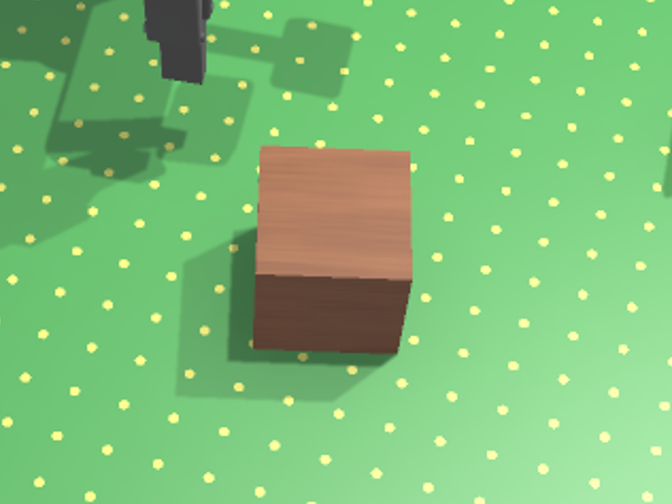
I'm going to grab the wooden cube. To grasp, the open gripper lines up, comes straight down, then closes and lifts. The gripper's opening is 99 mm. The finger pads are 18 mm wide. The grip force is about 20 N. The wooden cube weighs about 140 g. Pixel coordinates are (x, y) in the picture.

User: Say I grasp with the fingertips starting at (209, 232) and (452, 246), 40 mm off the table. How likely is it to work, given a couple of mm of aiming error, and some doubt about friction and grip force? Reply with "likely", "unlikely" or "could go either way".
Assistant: likely
